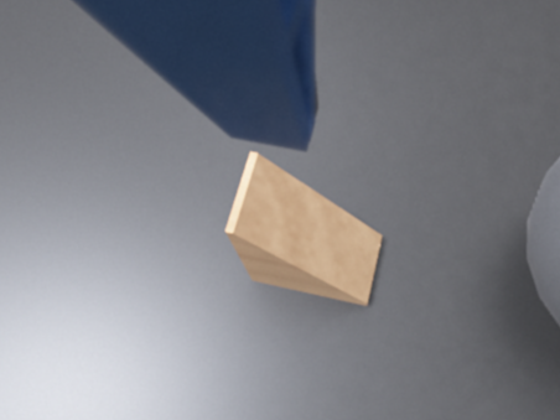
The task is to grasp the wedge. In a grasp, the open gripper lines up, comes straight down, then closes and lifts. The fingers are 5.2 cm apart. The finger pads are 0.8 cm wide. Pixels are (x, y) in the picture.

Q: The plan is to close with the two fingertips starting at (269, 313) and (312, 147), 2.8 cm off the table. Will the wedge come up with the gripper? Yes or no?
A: Yes
